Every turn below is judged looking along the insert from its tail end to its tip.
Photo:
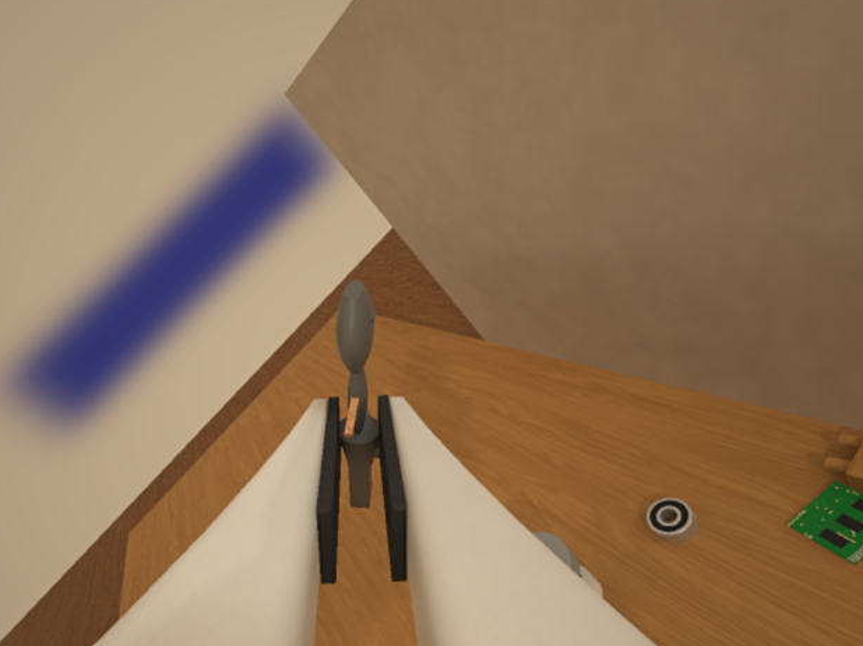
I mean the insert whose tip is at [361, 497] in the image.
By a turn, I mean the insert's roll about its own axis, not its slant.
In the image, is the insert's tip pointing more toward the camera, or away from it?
away

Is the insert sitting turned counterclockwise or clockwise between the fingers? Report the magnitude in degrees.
7 deg clockwise

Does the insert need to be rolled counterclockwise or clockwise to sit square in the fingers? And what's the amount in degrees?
7 deg counterclockwise
